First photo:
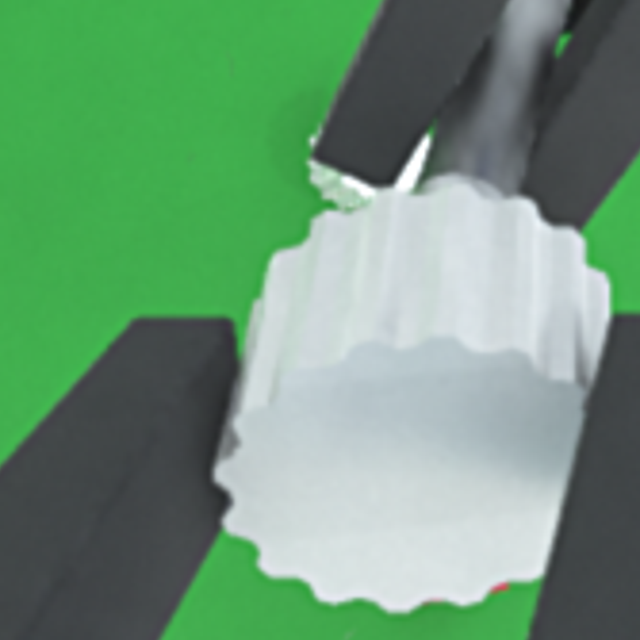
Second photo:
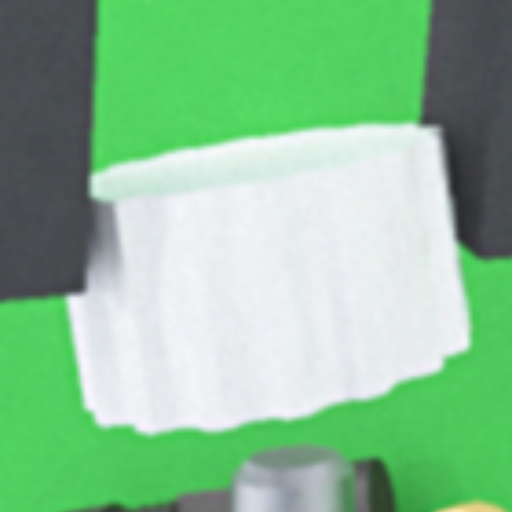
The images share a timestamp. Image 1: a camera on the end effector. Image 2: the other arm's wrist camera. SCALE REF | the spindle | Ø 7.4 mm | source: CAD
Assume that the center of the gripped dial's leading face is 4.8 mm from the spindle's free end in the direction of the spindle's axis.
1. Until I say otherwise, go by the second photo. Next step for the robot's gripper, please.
Swing the gripped dial's rear end 8° right and 3° away from the camera, pivoting on its leading end. Shift the gripped dial 4 mm towards the camera. Then guide it straight on.

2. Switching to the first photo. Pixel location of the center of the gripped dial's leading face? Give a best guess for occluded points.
(436, 319)

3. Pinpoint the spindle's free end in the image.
(456, 224)

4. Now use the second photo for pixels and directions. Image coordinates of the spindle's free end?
(293, 456)

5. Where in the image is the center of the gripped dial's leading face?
(285, 366)

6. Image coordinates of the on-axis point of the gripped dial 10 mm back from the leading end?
(261, 216)

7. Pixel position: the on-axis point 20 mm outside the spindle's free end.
(291, 136)

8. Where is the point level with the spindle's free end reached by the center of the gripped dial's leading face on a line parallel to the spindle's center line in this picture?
(286, 439)

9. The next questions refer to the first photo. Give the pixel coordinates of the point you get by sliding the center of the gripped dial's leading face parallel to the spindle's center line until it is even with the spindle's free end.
(450, 271)

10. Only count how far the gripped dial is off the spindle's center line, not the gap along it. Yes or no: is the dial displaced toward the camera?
No

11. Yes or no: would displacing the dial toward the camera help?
Yes

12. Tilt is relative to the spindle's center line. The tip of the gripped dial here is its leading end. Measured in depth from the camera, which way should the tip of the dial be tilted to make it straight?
Toward the camera
